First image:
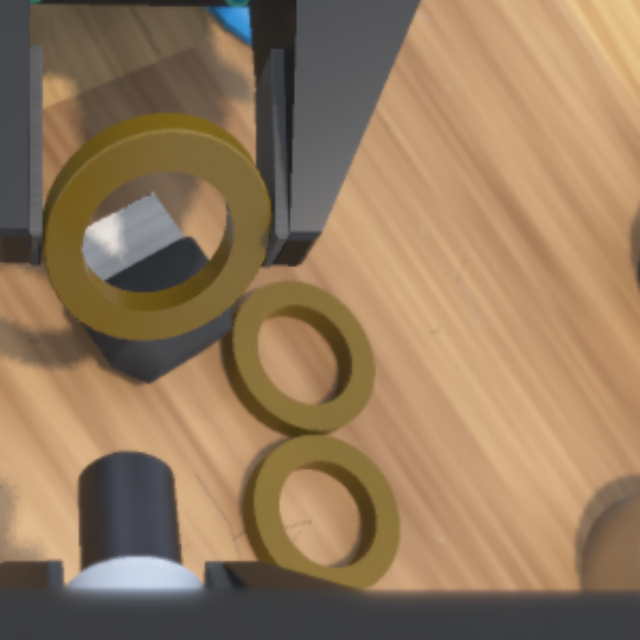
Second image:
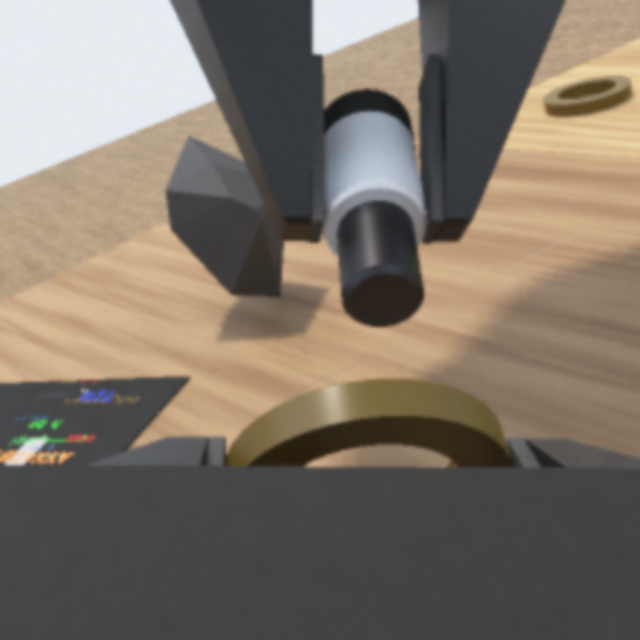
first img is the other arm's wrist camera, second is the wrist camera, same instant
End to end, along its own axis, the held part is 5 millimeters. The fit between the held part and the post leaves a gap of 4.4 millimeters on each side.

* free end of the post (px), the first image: (125, 477)
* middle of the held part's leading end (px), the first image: (158, 245)
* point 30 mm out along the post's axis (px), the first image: (114, 303)
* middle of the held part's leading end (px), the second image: (362, 459)
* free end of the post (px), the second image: (383, 301)
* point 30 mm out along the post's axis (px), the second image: (403, 469)
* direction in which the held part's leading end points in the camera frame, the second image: [-0.08, -0.83, 0.56]
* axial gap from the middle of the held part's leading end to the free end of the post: 34.0 mm
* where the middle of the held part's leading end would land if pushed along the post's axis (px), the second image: (346, 263)
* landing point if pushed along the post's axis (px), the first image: (177, 442)
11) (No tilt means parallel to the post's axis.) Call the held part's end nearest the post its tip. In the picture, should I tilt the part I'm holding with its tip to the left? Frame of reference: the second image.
No
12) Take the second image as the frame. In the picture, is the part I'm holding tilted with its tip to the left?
Yes
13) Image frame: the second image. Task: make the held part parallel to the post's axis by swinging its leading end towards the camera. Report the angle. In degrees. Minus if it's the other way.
-9
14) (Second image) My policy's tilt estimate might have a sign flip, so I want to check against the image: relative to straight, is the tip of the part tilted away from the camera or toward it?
The tip is tilted toward the camera.
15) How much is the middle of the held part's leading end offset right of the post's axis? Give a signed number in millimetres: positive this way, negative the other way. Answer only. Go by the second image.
-4.4
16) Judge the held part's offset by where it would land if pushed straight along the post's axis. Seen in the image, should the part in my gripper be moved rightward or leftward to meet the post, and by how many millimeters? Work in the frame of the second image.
Rightward, 4.4 mm
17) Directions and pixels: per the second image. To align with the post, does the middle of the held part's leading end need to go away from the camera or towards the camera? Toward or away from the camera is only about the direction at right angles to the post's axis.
away
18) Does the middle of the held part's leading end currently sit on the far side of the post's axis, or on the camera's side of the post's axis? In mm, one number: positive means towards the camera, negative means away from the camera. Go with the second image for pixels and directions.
7.3
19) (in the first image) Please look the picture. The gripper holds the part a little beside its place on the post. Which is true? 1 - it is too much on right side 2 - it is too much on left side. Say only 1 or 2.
1
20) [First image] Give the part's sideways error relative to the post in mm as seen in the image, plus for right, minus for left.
+6.4 mm
